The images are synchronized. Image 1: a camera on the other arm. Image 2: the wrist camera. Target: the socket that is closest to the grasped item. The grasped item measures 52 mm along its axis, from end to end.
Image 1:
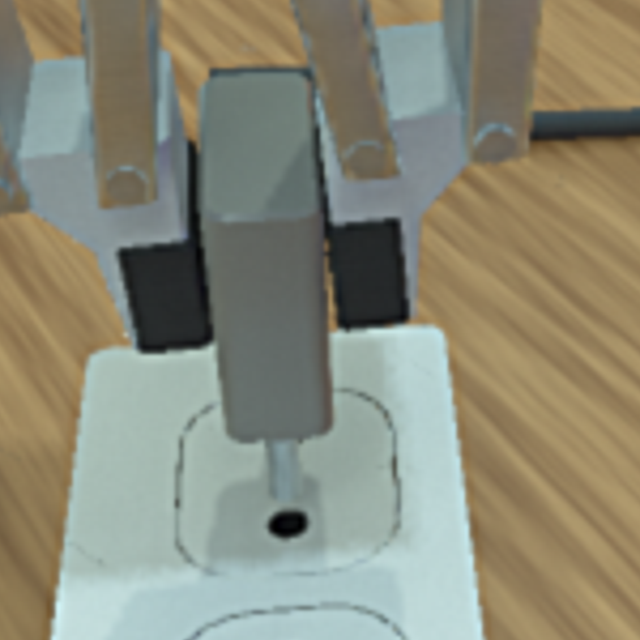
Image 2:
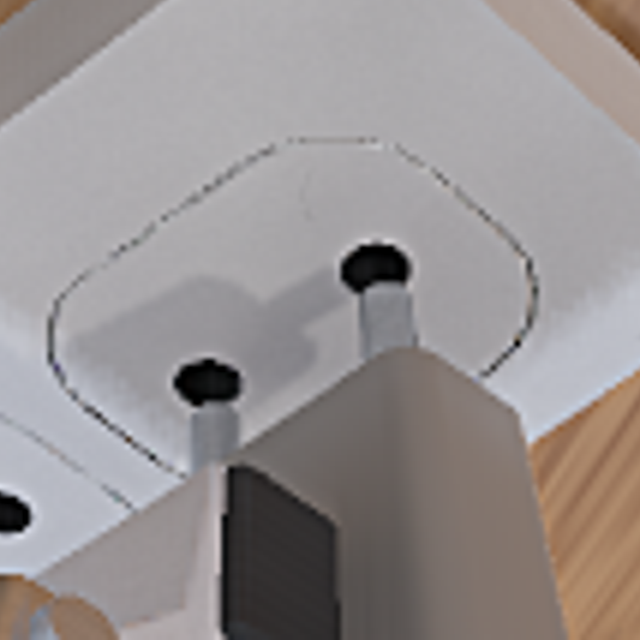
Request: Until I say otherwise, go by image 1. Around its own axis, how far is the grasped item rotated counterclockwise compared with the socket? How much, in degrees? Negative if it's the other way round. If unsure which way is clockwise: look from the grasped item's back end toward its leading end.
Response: 2
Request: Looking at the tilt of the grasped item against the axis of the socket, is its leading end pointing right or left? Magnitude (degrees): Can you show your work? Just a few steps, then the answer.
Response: Leading end at [283, 446]
50 mm back along its center line: [258, 152]
If it were straight, that would be at [245, 151]
The difference has a component of 13.0 px right
At about 8.13 px/mm, that's 13.0 / 8.13 = 1.6 mm
Its back end leans asin(1.6 / 50) = 2° that way, so its leading end points left
=> Left, 2 degrees
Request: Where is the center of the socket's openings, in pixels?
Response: [287, 477]
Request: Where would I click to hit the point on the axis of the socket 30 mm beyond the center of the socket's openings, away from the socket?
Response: [266, 315]
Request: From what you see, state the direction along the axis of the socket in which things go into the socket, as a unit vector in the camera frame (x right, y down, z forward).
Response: [-0.01, 0.77, 0.64]
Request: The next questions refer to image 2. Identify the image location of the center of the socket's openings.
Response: [290, 329]
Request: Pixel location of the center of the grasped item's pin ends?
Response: [298, 361]
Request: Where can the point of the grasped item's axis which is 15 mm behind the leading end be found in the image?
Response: [305, 483]
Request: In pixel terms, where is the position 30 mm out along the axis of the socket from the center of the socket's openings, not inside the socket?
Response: [296, 571]
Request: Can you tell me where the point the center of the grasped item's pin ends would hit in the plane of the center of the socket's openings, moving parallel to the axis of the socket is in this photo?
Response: [297, 323]
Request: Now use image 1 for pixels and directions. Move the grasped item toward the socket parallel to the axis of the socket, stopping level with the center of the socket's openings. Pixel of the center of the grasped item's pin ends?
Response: [286, 473]
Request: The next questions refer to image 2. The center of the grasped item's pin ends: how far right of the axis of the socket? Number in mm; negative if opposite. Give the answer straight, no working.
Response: 0.6
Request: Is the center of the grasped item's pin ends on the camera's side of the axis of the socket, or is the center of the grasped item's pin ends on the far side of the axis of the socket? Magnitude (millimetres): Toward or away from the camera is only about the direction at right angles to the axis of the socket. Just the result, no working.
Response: Camera's side, 0.7 mm
